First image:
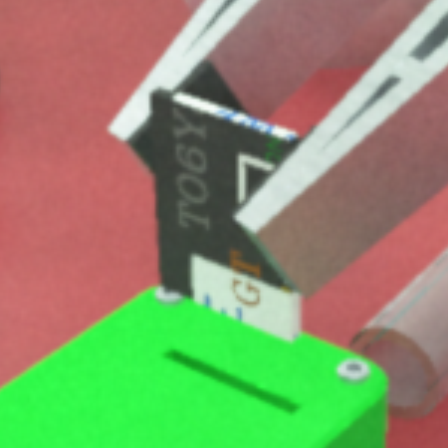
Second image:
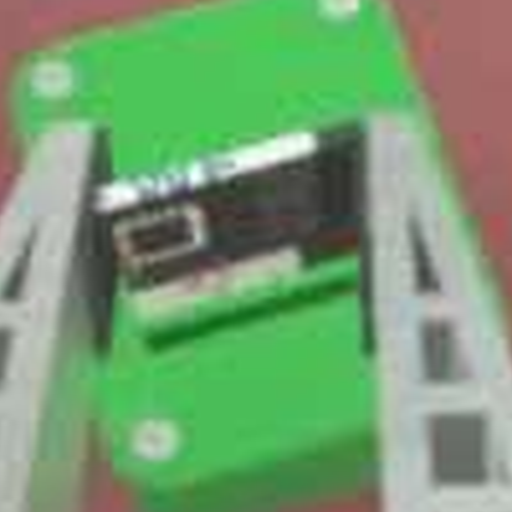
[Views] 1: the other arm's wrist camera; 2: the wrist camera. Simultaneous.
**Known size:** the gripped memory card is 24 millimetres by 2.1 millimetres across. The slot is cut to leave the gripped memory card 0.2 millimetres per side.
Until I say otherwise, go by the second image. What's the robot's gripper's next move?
It's lined up and straight, so slide it straight in.
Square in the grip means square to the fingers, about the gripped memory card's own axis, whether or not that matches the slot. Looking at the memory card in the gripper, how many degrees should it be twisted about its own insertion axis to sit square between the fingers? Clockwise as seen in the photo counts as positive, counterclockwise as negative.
16.0°
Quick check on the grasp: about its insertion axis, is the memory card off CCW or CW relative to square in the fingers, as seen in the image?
CCW
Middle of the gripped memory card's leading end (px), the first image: (228, 311)
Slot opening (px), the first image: (230, 379)
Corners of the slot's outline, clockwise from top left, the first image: (161, 354), (172, 347), (302, 404), (292, 413)
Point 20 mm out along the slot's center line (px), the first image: (227, 264)
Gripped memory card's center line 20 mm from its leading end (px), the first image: (224, 190)
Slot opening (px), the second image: (251, 313)
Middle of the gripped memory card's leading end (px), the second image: (246, 279)
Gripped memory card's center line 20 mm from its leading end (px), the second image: (234, 212)
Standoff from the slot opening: 12 mm
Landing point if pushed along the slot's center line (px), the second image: (252, 313)
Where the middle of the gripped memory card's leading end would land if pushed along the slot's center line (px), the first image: (230, 378)
